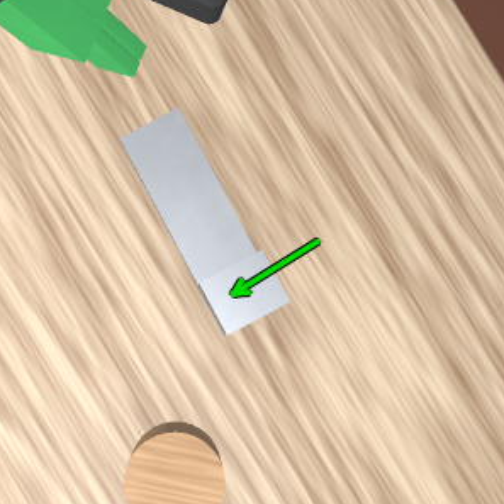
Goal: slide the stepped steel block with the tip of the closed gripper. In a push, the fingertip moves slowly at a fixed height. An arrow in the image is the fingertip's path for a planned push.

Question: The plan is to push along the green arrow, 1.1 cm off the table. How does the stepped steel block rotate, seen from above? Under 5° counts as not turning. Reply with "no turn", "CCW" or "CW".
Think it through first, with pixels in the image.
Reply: The push goes from (317, 241) to (233, 293).
In the image, it goes mostly left.
The center of mass is at (215, 246).
The push's line passes below the center of mass.
Pushing left, below the center of mass, turns it clockwise.
Answer: CW
